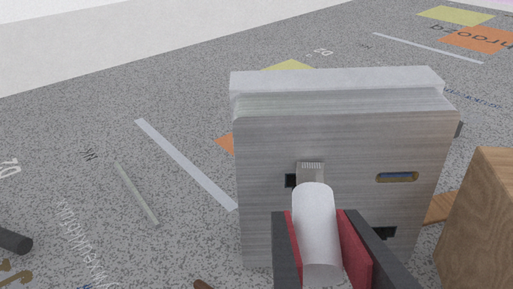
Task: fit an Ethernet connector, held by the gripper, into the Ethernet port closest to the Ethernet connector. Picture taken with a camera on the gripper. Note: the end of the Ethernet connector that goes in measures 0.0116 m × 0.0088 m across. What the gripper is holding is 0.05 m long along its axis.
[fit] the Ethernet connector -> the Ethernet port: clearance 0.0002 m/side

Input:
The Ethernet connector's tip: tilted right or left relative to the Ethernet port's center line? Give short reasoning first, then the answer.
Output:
Tip at (310, 167)
30 mm back along its center line: (314, 224)
If it were straight, that would be at (322, 220)
The difference has a component of 8.2 px left
At about 2.81 px/mm, that's 8.2 / 2.81 = 2.9 mm
Its tail end leans asin(2.9 / 30) = 6° that way, so its tip points right
Final answer: right

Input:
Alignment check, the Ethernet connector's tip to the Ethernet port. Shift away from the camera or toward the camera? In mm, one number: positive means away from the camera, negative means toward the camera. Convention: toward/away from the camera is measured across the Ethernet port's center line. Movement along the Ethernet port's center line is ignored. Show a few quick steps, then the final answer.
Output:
Tip at (310, 167), Ethernet port at (299, 180)
Gap along the axis ≈ 0.9 mm
Pushed straight in, it lands at (309, 166)
Its miss has a component of 12.0 px toward the camera
Scale that way ≈ 1.76 px/mm
Offset = 12.0 / 1.76 = 6.8 mm
Final answer: +6.8

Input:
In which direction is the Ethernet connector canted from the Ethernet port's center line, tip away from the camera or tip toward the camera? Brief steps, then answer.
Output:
Tip at (310, 167)
30 mm back along its center line: (314, 224)
If it were straight, that would be at (322, 220)
The difference has a component of 3.5 px away from the camera
At about 1.9 px/mm, that's 3.5 / 1.9 = 1.8 mm
Its tail end leans asin(1.8 / 30) = 3° that way, so its tip points toward the camera
Final answer: toward
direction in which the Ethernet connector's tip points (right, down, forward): [0.06, -0.64, 0.76]
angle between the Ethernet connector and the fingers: 26 degrees
